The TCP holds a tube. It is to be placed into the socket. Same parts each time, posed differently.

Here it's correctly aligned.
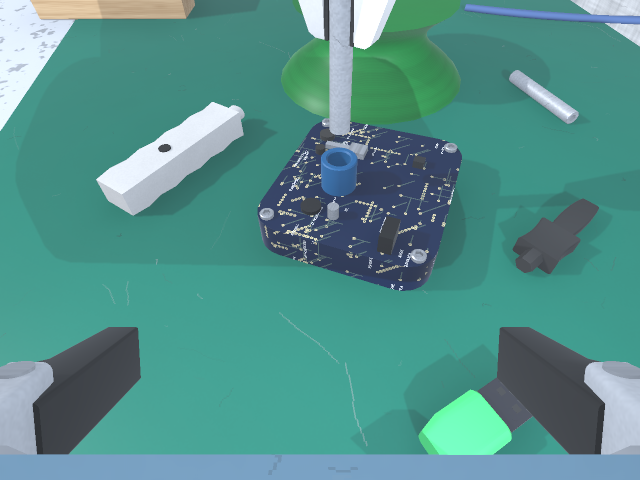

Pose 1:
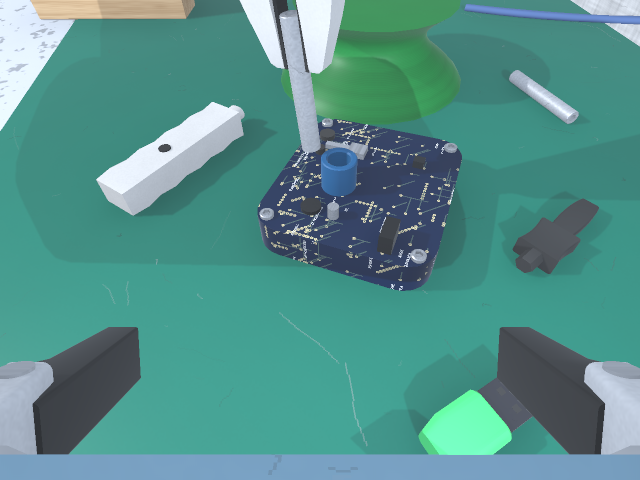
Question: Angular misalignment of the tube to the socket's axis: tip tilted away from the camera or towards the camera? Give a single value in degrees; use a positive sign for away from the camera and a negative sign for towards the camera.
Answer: -4
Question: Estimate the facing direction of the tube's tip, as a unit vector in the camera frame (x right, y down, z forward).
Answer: [0.12, 0.70, 0.70]
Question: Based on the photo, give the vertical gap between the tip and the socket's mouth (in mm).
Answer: 0.9 mm

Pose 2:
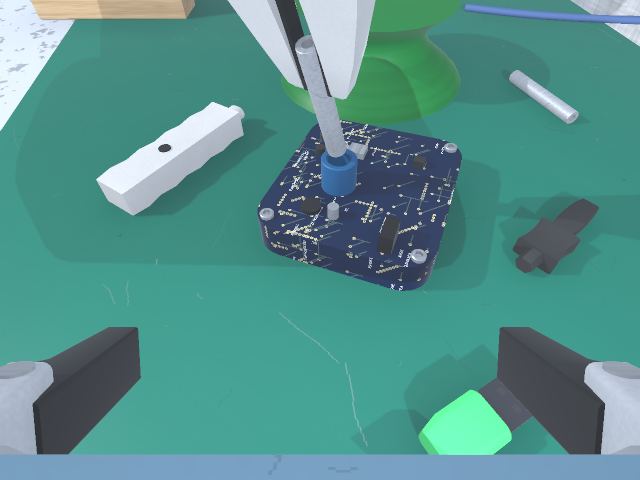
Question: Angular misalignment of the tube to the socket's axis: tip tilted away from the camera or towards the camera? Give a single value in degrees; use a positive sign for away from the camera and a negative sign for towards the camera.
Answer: 17
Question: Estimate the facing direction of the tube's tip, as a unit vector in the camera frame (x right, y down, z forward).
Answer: [0.21, 0.41, 0.89]
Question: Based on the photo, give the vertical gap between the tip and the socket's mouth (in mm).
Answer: 2.6 mm

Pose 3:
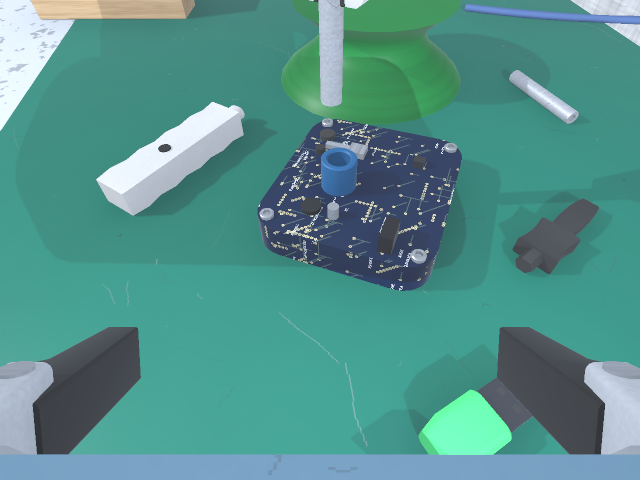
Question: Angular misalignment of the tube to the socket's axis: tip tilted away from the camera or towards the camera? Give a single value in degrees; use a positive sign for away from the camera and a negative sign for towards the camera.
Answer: 0
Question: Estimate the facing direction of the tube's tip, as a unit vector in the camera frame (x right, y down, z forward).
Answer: [0.02, 0.66, 0.75]
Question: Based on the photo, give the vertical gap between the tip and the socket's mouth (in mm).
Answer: 21.6 mm

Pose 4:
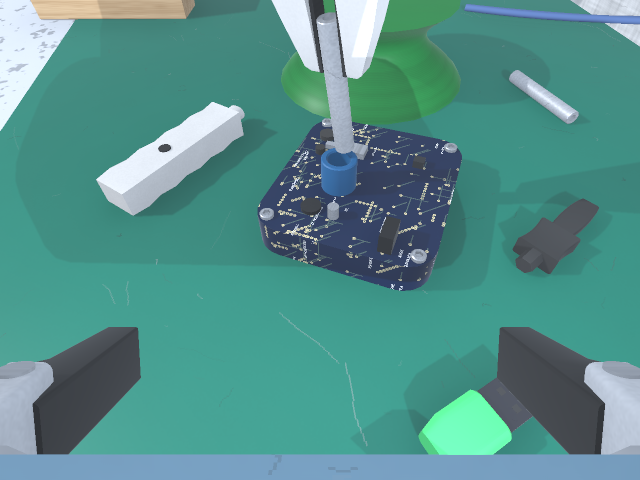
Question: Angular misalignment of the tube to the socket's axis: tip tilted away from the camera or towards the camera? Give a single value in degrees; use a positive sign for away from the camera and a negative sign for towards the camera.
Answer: 3
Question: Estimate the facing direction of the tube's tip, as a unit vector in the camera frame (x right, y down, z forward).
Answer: [0.15, 0.61, 0.78]
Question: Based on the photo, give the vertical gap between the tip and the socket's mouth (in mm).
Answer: 2.4 mm
